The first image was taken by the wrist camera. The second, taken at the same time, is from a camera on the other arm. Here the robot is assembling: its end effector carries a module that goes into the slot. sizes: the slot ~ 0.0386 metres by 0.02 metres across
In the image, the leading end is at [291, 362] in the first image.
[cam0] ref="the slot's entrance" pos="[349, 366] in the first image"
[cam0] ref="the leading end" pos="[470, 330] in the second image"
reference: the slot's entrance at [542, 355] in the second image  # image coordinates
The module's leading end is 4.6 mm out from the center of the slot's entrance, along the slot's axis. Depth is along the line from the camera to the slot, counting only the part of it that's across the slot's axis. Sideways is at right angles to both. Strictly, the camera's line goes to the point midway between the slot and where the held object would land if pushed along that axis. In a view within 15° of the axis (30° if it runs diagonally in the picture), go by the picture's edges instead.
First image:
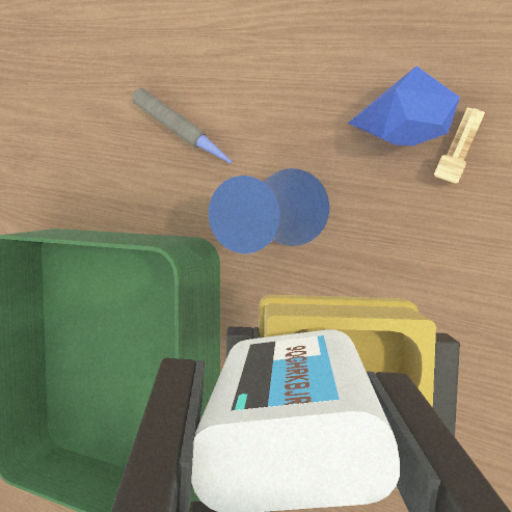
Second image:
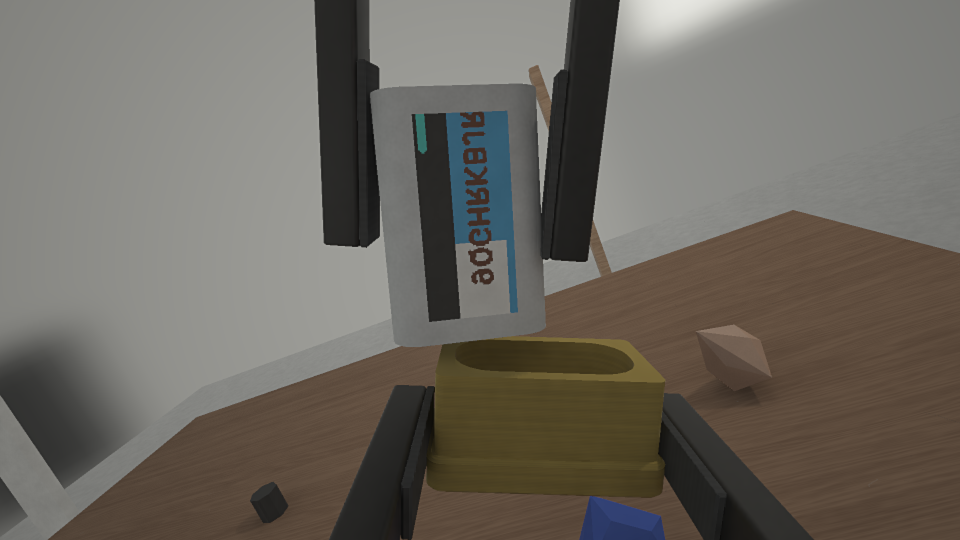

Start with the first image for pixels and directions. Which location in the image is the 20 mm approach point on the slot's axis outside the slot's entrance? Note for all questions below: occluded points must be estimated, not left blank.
[368, 395]
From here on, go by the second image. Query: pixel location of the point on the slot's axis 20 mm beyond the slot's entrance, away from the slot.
[547, 265]
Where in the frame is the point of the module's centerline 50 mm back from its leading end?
[453, 95]
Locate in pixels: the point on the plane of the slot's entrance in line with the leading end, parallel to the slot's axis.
[469, 350]
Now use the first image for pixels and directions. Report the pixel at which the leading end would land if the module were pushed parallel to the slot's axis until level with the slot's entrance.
[289, 357]
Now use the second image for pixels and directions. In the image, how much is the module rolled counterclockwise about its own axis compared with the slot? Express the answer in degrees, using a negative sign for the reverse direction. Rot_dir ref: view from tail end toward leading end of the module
10.4
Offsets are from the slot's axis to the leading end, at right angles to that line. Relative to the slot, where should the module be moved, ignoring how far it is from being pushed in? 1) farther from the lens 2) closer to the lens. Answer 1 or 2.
2
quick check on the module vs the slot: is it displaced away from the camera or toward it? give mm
away from the camera, 0.9 mm
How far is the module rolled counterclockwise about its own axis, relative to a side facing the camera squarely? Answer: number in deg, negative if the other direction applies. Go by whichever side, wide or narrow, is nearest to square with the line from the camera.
7.8
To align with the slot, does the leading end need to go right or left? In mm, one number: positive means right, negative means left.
16.3
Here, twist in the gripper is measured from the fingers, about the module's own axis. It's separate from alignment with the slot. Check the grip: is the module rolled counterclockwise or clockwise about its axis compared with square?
counterclockwise
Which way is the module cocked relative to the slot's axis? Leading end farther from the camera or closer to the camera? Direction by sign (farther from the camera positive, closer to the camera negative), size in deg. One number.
0.6
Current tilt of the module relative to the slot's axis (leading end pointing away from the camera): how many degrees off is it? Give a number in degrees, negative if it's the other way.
0.6
